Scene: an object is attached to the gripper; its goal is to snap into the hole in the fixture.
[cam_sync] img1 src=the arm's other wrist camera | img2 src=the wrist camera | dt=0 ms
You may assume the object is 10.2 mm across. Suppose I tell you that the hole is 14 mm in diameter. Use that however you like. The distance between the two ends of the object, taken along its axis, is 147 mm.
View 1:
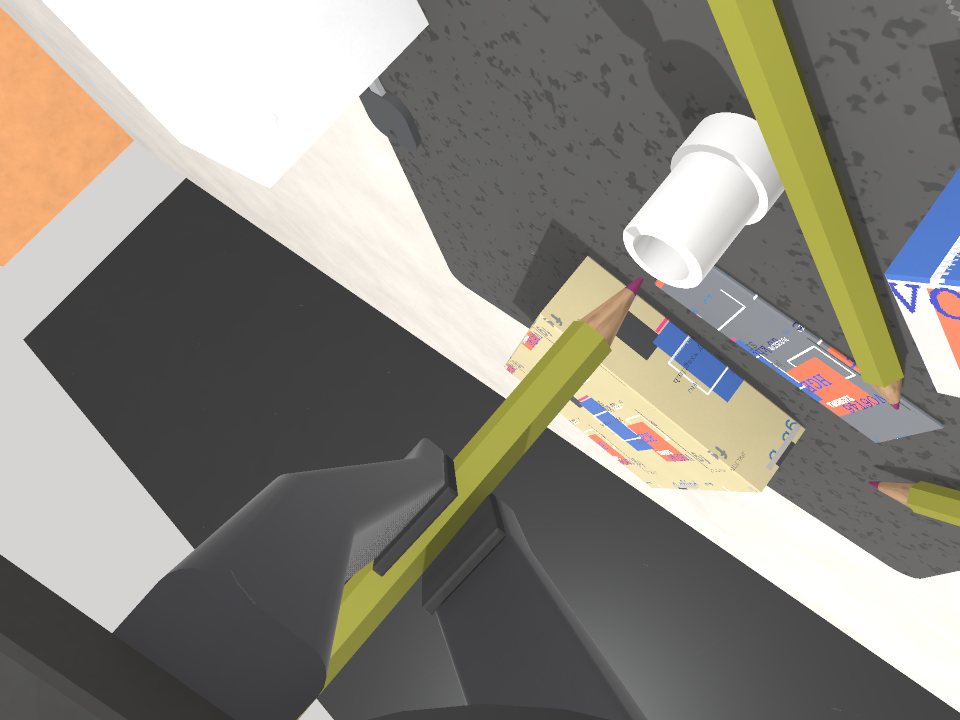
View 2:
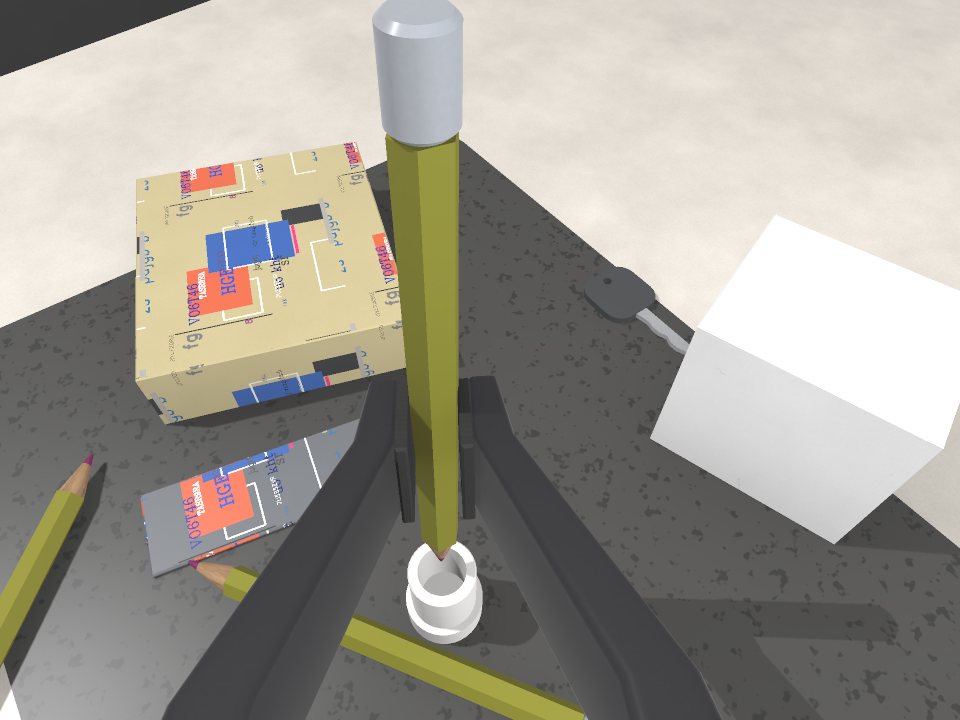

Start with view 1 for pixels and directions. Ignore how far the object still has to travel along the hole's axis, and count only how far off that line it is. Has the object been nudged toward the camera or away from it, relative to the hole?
Away from it
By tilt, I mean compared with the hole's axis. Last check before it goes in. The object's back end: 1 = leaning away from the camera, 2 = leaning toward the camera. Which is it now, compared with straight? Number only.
1
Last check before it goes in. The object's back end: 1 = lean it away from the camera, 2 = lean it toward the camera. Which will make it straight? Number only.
2
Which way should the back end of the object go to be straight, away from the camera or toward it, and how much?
Toward the camera, 3 degrees.
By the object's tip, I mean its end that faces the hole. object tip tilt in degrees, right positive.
2
